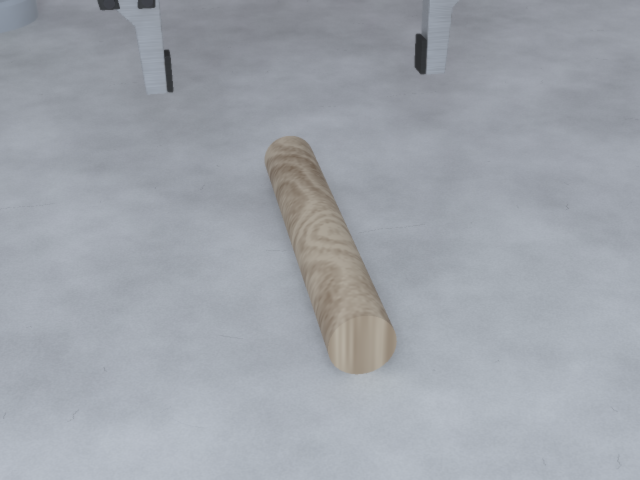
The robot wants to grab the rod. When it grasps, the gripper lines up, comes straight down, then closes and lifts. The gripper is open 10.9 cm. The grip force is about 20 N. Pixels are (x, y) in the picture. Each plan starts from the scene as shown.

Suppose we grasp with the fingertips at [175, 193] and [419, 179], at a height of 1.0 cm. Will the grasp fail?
No.

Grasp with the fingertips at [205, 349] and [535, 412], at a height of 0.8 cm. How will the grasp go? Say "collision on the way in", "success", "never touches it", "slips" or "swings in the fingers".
never touches it

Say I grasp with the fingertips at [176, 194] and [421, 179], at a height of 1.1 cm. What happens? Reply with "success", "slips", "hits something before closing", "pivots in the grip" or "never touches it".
success

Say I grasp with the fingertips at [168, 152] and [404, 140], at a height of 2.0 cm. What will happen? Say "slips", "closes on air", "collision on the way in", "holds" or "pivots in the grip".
slips

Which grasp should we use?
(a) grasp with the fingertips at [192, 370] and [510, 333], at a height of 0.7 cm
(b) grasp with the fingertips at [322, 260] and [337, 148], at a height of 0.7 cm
(a)

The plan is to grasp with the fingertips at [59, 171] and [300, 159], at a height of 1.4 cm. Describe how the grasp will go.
A finger hits the rod on the way in.

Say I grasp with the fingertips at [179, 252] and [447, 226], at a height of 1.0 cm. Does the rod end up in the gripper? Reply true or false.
true

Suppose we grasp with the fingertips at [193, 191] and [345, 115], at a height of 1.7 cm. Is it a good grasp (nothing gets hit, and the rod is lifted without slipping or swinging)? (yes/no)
no

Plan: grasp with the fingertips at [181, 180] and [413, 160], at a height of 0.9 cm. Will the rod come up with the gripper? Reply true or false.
true

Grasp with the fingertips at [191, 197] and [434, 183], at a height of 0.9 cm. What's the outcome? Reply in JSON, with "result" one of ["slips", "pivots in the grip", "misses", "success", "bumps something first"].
{"result": "success"}
